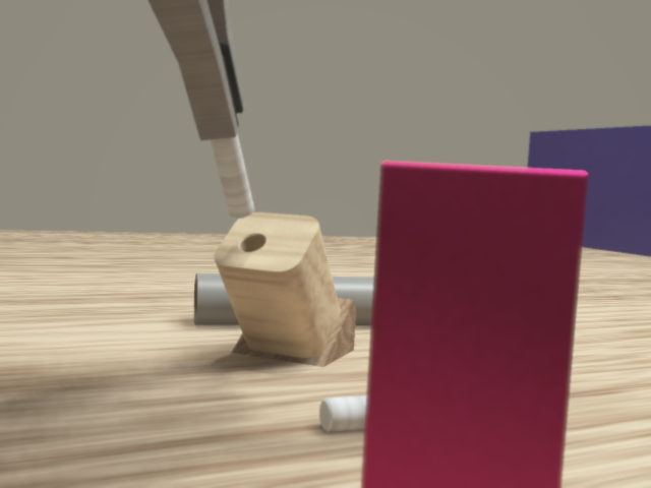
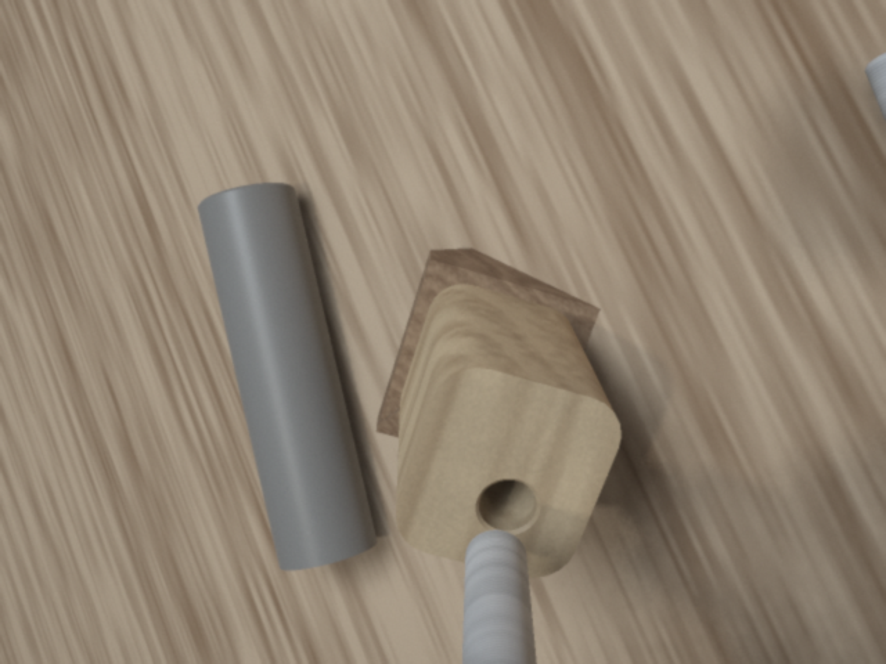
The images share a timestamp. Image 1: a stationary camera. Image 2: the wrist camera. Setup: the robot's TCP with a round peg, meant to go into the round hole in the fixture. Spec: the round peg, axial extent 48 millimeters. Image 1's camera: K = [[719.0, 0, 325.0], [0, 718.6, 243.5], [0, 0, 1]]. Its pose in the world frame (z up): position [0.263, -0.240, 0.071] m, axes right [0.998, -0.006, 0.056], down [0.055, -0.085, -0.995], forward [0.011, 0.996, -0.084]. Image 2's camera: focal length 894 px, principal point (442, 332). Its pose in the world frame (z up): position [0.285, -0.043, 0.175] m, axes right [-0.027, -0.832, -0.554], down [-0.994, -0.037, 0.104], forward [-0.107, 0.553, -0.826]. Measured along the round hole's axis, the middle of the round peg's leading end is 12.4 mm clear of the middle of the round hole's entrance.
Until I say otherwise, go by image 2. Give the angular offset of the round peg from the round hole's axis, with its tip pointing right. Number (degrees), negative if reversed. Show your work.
Tip at (495, 555)
20 mm back along its center line: (498, 633)
If it were straight, that would be at (508, 639)
The difference has a component of 8.9 px left
At about 7.4 px/mm, that's 8.9 / 7.4 = 1.2 mm
Its back end leans asin(1.2 / 20) = 3° that way, so its tip points right
=> +3
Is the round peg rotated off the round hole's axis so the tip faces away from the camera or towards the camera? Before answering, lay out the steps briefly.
Tip at (495, 555)
20 mm back along its center line: (498, 633)
If it were straight, that would be at (508, 639)
The difference has a component of 7.7 px towards the camera
At about 6.1 px/mm, that's 7.7 / 6.1 = 1.3 mm
Its back end leans asin(1.3 / 20) = 4° that way, so its tip points away from the camera
=> away
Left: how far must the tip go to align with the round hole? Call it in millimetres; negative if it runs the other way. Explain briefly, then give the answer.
Tip at (495, 555), round hole at (508, 507)
Gap along the axis ≈ 12.4 mm
Pushed straight in, it lands at (489, 513)
Its miss has a component of 19.2 px left
Scale that way ≈ 5.91 px/mm
Offset = 19.2 / 5.91 = 3.2 mm
=> -3.2
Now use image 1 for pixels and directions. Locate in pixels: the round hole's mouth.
(252, 242)
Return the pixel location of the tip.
(241, 212)
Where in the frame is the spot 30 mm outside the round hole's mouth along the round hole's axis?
(230, 177)
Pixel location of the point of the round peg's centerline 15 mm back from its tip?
(233, 177)
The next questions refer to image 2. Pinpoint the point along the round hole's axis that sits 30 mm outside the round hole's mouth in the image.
(529, 621)
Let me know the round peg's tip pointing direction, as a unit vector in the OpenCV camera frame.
[0.04, -0.29, 0.96]
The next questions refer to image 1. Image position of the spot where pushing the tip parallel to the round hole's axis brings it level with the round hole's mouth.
(250, 237)
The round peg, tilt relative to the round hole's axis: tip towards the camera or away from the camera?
towards
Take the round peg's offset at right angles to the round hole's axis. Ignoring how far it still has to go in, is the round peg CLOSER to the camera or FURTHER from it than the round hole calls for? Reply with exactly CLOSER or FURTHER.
FURTHER
